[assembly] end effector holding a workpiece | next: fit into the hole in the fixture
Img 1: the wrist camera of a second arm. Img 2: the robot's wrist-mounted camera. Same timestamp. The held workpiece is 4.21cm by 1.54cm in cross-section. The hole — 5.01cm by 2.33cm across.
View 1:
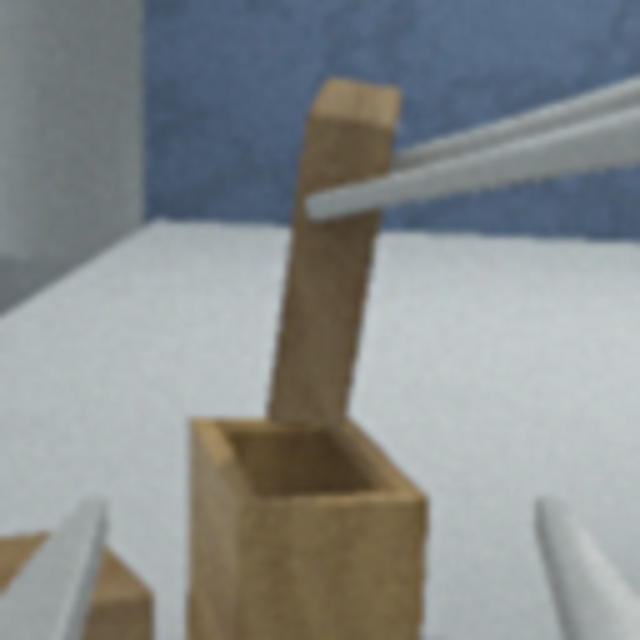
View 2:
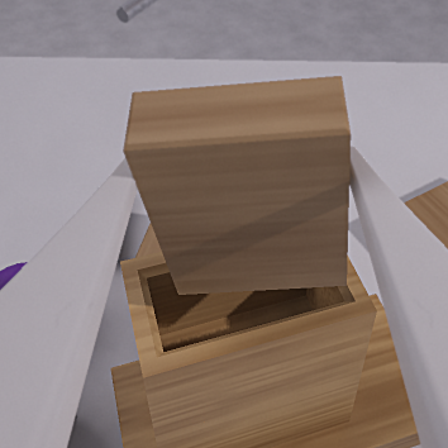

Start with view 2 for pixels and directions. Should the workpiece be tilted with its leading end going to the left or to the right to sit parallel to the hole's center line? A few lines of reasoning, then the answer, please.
Leading end at [261, 264]
50 mm back along its center line: [240, 139]
If it were straight, that would be at [266, 118]
The difference has a component of 25.7 px to the left
At about 4.9 px/mm, that's 25.7 / 4.9 = 5.2 mm
Its upper end leans asin(5.2 / 50) = 6° that way, so its leading end points to the right
=> left
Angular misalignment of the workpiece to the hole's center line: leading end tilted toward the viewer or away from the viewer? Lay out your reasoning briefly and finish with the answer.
If it were straight, the workpiece would be seen about 36° from end-on
It's seen about 30° from end-on
Its upper end leans 36 - 30 = 6° toward the viewer, so its leading end points away from the viewer
=> away
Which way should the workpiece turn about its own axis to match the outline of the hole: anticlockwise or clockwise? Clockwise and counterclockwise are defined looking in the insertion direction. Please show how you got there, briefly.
Across its leading end, its midline runs from [184, 269] to [339, 259]
Matched to the hole, that would run from [186, 290] to [334, 239]
So it's rolled about 17° clockwise
=> anticlockwise
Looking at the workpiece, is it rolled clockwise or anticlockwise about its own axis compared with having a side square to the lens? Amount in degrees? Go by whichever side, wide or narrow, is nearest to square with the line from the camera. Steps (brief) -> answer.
Across its leading end, its midline runs from [184, 269] to [339, 259]
Square to the camera, that would run from [184, 277] to [338, 251]
So it's rolled about 7° clockwise
=> clockwise, 7 degrees
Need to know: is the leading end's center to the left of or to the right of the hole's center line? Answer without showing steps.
right
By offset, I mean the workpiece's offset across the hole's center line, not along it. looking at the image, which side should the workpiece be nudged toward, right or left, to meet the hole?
left
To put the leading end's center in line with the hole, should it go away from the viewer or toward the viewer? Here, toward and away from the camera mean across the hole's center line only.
away
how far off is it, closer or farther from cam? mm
closer, 2.0 mm
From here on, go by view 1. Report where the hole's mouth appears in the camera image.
[299, 455]
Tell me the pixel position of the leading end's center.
[313, 391]
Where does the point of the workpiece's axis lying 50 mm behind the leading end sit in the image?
[351, 146]
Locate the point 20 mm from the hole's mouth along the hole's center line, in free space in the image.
[302, 358]
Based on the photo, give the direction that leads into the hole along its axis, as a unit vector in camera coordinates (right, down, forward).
[-0.04, 0.96, 0.26]
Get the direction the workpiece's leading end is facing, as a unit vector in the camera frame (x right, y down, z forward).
[-0.14, 0.92, 0.37]
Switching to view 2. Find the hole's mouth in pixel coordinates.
[244, 285]
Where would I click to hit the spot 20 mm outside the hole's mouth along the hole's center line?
[244, 239]
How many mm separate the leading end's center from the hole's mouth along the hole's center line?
12.3 mm
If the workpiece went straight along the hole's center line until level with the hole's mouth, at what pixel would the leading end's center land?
[260, 291]
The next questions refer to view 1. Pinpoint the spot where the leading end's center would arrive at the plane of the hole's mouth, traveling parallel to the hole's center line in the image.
[311, 449]
